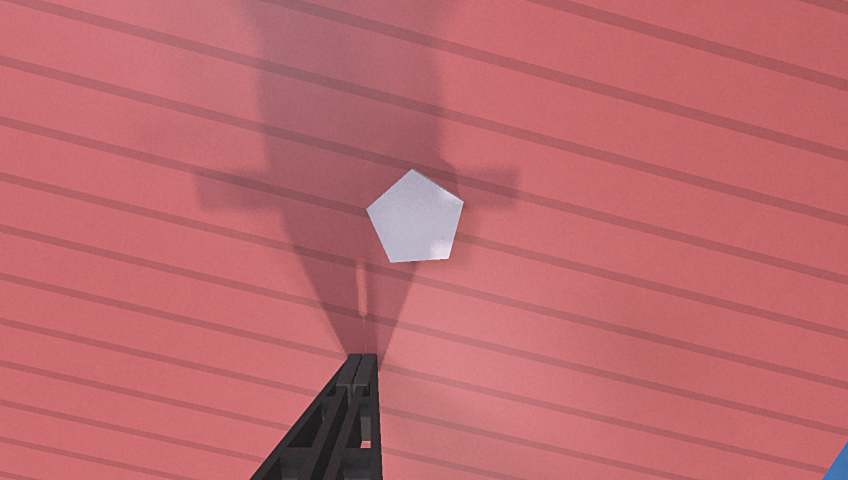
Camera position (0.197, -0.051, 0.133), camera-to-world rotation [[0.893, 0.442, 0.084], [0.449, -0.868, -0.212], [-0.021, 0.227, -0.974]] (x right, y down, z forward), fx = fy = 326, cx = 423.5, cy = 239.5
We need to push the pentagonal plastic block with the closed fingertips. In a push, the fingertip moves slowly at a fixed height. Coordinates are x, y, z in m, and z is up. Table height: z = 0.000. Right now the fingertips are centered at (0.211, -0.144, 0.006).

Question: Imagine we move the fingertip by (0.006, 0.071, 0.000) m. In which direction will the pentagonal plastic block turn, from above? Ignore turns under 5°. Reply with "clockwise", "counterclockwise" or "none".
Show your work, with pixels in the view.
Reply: The push goes from (363, 369) to (449, 236).
In the view, it goes mostly up.
The center of mass is at (416, 217).
The push's line passes right of the center of mass.
Pushing up, right of the center of mass, turns it counterclockwise.
Answer: counterclockwise
